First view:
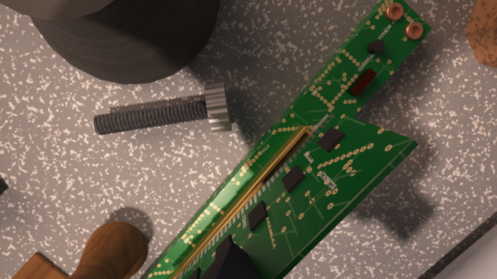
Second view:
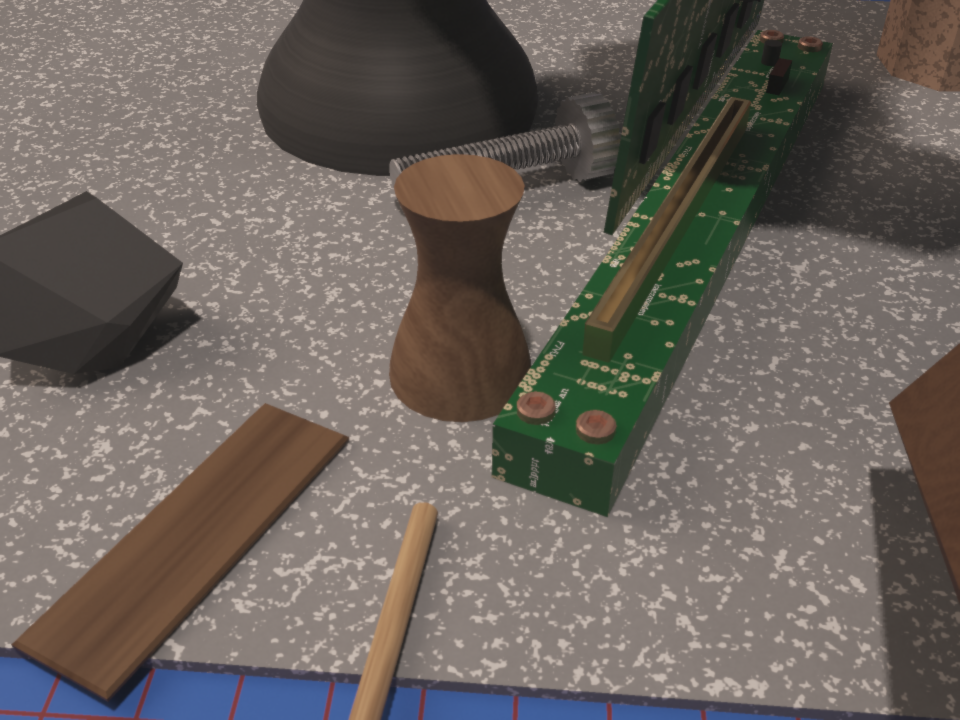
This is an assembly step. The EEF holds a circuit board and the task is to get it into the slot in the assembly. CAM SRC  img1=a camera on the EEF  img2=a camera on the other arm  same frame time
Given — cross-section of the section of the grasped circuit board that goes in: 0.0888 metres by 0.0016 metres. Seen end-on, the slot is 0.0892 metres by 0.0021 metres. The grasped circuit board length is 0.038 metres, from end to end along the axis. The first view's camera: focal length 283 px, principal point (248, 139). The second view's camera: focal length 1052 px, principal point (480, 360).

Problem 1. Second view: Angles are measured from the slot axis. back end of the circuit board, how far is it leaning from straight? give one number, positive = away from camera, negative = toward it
-3.7°
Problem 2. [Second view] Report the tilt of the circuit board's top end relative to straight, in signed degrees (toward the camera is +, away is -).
+3.7°
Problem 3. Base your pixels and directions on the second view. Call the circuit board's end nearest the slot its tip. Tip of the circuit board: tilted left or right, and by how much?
Left by 4.3°
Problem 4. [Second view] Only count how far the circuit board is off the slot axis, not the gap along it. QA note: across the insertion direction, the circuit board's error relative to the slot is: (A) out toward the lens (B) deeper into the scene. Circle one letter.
B
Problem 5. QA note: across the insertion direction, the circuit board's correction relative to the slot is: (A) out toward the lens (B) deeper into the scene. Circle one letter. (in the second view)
A
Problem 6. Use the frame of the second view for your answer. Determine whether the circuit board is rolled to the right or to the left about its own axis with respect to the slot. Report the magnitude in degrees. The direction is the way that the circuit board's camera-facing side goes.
left, 1.2°
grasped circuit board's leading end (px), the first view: (239, 214)
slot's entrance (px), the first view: (227, 225)
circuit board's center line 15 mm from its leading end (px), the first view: (240, 241)
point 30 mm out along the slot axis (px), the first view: (221, 274)
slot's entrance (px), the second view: (681, 193)
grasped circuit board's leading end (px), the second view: (691, 114)
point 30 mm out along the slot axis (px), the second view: (703, 45)
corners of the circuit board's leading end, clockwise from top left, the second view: (748, 27), (755, 29), (616, 229), (608, 226)
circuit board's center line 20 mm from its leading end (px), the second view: (714, 17)
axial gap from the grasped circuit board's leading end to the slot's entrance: 11.8 mm
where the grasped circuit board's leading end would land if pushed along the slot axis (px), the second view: (683, 168)
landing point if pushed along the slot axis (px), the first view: (239, 201)
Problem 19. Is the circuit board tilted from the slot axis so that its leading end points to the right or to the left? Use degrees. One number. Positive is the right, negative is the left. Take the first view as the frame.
-2.5
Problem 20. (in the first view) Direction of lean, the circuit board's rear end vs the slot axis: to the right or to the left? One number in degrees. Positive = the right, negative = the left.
2.5
